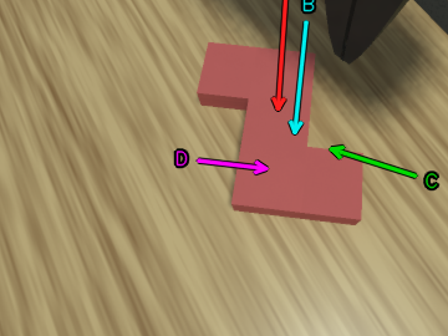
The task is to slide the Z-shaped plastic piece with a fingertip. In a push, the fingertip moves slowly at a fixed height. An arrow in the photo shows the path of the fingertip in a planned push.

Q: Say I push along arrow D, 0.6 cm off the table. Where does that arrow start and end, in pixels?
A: From (198, 160) to (265, 168)

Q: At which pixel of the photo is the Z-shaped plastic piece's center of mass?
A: (276, 127)

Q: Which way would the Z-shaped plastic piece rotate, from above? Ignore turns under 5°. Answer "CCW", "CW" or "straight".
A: CCW
